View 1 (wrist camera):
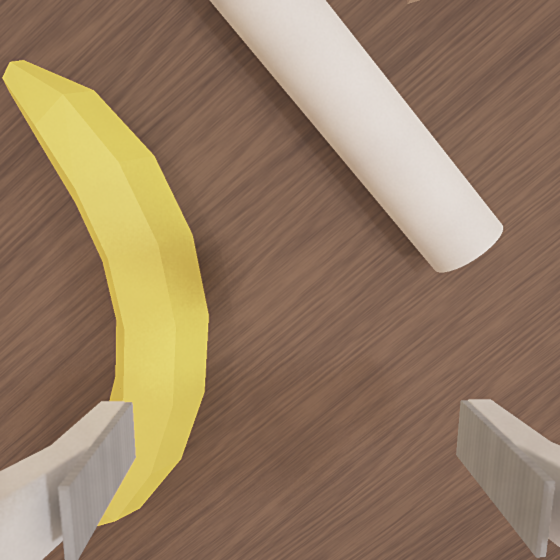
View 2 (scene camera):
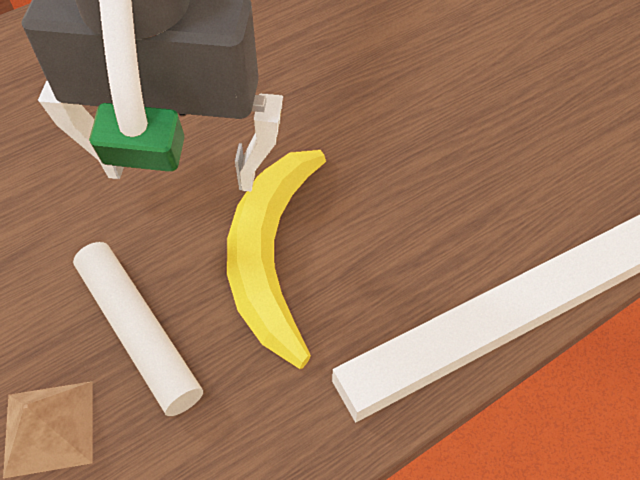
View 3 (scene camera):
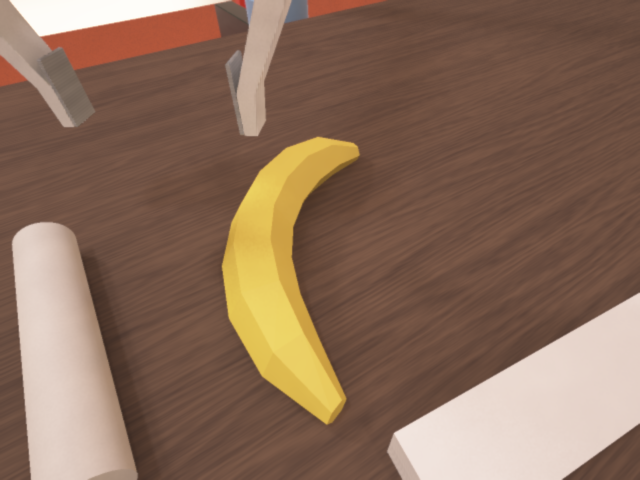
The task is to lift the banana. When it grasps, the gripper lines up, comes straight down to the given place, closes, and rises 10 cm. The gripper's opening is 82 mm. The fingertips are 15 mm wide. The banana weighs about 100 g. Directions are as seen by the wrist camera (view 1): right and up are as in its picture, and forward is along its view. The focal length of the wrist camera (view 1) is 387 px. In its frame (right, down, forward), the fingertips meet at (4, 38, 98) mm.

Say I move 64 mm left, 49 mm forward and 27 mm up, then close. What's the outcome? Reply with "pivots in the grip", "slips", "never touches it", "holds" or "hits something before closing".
holds

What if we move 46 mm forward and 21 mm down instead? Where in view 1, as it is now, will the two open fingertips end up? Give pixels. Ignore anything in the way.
(182, 439) and (401, 437)

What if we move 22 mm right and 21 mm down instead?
(221, 514) and (543, 510)

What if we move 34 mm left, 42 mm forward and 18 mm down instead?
(84, 433) and (311, 431)

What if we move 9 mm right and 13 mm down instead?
(169, 482) and (491, 478)

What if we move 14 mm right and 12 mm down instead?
(188, 479) and (510, 476)
